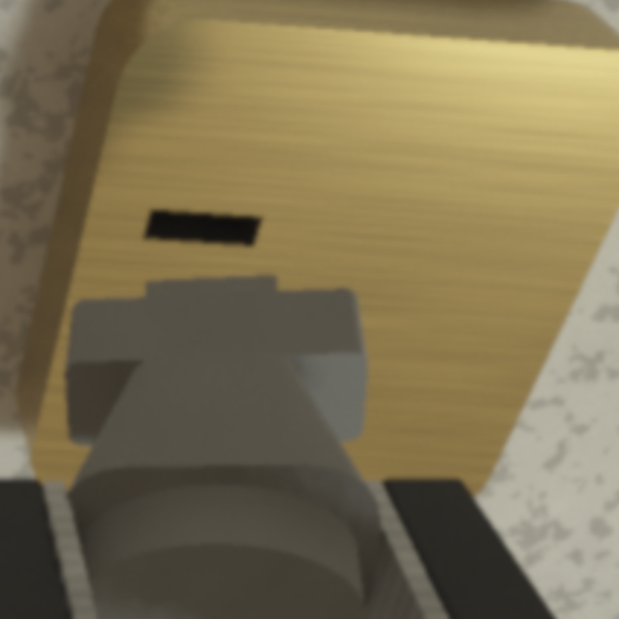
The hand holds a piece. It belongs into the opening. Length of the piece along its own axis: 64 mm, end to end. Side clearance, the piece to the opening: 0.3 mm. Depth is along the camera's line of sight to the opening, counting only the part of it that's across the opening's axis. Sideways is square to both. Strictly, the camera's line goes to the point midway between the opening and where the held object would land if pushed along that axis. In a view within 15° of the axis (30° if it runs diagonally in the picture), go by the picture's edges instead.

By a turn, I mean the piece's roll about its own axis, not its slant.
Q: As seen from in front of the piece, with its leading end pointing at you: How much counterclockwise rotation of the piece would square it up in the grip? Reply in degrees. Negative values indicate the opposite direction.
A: +10
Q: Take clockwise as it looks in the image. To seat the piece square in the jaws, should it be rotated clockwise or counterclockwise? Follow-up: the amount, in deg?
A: 10° clockwise
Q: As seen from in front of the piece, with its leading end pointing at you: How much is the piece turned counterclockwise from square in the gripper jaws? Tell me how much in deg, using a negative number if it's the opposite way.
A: -10
